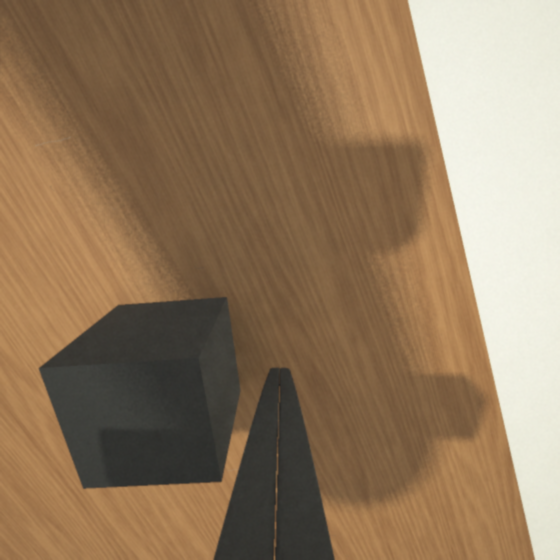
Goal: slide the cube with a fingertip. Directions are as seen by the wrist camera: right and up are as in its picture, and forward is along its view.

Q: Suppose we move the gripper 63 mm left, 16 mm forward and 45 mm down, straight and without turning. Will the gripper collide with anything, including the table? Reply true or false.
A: true

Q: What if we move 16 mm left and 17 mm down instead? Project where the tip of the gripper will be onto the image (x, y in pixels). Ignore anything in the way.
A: (244, 406)
